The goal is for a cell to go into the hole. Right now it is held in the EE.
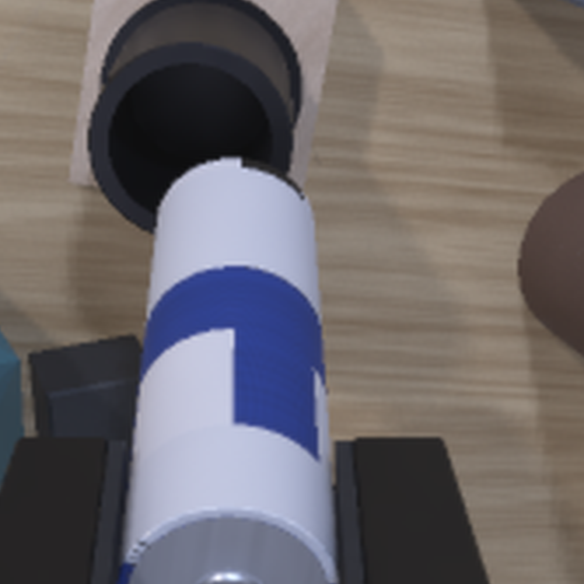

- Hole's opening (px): [190, 144]
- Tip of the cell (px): [235, 227]
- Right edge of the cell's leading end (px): [313, 236]
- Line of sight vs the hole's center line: 14°
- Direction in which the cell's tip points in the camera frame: [0.00, -0.45, 0.89]
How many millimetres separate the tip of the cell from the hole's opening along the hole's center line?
Can't tell exactly from nearly end-on: probably 4 to 27 mm. A side view would help.
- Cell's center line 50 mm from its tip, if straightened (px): [225, 369]
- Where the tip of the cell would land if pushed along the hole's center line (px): [237, 203]
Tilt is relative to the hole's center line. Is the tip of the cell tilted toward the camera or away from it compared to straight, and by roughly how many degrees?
Toward the camera, 13°
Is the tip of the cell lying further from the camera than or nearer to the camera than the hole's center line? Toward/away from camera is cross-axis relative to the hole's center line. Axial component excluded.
Further
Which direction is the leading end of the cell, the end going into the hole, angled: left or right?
left
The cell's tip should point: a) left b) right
b
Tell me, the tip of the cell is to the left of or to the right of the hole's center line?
Right
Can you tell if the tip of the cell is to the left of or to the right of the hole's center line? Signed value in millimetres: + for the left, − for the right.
-7.6
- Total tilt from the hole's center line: 13°
